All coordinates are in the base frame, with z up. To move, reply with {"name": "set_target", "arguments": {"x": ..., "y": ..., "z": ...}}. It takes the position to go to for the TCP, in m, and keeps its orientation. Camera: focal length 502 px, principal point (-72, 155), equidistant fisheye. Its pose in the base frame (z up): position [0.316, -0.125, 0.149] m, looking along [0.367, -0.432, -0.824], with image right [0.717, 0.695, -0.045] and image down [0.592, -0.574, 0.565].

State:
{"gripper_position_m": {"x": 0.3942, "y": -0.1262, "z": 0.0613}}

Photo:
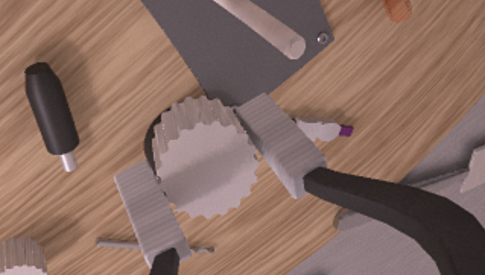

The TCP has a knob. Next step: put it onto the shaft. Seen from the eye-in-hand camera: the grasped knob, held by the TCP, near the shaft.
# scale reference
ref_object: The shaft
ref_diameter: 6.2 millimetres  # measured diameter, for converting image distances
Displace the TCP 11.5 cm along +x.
{"name": "set_target", "arguments": {"x": 0.5092, "y": -0.1262, "z": 0.0613}}
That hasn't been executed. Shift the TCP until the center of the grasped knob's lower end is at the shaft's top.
{"name": "set_target", "arguments": {"x": 0.3948, "y": -0.0923, "z": 0.0571}}
